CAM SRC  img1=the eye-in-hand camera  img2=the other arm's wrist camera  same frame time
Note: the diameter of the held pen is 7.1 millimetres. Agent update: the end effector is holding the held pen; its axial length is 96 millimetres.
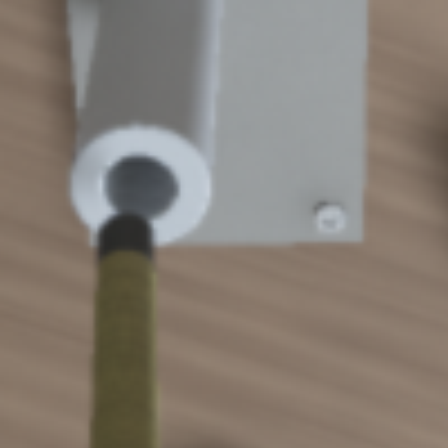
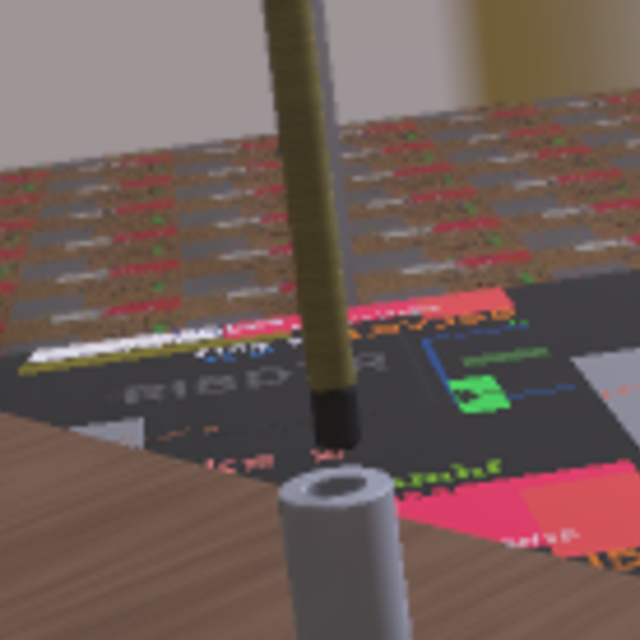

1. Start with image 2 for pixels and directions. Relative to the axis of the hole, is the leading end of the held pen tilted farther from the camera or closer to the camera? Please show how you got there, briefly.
If it were straight, the held pen would be seen about 72° from end-on
It's seen about 76° from end-on
Its back end leans 76 - 72 = 4° farther from the camera, so its leading end points closer to the camera
Final answer: closer
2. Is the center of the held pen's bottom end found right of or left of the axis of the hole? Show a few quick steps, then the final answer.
Leading end at (339, 447), hole at (334, 485)
Gap along the axis ≈ 6.7 mm
Pushed straight in, it lands at (344, 489)
Its miss has a component of 9.8 px right
Scale that way ≈ 6.6 px/mm
Offset = 9.8 / 6.6 = 1.5 mm
Final answer: right
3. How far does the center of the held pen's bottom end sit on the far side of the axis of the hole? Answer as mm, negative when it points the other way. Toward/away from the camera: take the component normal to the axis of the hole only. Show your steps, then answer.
Image 2: leading end at (339, 447), hole at (334, 485)
Image 1: leading end at (126, 233), hole at (139, 188)
Let g be the gap along the axis, d the offset away from image 2's camera, and s the offset to the right in image 2
s ≈ 1.5 mm
In image 2 it looks 5.6 mm out along the axis: 0.94 g + 0.33 d = 5.6
In image 1 it looks -0.9 mm across the axis (right is positive): 0.81 d + 0.58 s = -0.9
Solving: g = 6.7 mm, d = -2.2 mm
Final answer: -2.2
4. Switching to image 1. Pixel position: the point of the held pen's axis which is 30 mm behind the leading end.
(124, 377)
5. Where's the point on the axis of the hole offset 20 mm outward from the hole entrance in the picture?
(127, 279)
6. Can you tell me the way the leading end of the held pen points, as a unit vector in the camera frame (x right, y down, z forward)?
[-0.01, -0.56, 0.83]
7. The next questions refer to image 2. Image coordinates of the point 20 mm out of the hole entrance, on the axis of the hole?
(318, 360)
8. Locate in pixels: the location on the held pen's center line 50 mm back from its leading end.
(299, 115)
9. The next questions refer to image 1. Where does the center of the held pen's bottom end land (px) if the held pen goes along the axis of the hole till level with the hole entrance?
(129, 203)
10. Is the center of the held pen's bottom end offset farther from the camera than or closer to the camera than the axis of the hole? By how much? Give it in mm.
farther, 2.5 mm
